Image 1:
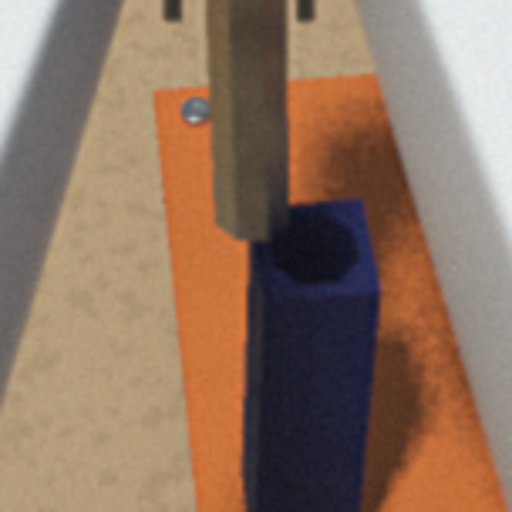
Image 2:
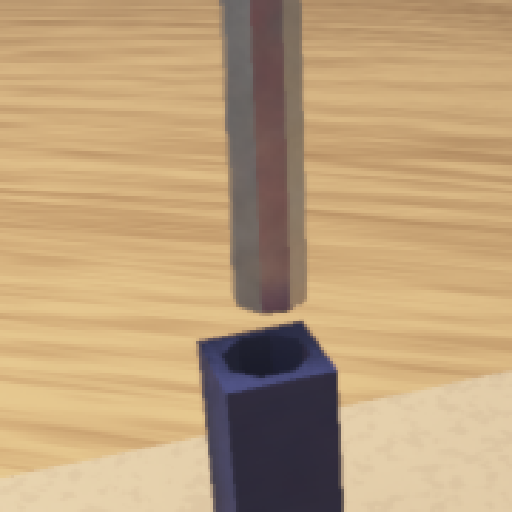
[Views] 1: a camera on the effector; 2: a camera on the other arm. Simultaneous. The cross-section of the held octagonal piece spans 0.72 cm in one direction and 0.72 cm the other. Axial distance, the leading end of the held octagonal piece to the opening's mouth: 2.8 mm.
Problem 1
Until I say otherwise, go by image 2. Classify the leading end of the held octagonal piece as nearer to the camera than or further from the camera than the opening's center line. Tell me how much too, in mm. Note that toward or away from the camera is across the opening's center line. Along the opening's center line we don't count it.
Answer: 6.2 mm further
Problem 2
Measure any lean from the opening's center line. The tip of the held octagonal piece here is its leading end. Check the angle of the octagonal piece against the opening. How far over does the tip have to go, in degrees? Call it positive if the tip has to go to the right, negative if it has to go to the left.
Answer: +2.2°
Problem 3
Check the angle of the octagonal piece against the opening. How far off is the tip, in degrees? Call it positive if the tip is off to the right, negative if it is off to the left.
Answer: -2.2°
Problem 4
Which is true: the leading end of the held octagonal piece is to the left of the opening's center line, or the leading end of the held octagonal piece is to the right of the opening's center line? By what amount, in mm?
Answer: 0.8 mm right
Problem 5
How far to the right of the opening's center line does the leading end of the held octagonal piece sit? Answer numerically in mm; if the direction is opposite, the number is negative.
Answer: 0.8
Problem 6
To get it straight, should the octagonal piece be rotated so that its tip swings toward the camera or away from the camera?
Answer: Away from the camera
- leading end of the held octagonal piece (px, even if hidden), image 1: (251, 214)
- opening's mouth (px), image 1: (313, 248)
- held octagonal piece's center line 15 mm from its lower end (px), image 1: (249, 101)
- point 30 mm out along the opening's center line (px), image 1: (327, 26)
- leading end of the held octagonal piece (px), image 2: (269, 300)
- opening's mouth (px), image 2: (265, 355)
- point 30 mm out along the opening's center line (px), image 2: (242, 62)
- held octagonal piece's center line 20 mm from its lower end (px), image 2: (263, 110)
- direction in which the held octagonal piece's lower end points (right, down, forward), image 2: [0.05, 0.89, 0.46]
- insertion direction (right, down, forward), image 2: [0.09, 0.86, 0.50]
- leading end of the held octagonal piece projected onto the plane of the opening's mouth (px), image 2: (271, 325)
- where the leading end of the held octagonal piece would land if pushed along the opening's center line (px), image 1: (251, 233)
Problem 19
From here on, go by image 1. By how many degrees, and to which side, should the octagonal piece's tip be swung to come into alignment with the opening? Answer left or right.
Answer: 2.3 degrees, left
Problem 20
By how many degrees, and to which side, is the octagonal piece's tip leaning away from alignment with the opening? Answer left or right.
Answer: 2.3 degrees, right
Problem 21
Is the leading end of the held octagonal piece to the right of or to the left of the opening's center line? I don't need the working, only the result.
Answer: left
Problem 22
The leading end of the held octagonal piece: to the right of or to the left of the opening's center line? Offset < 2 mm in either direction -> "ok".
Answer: left
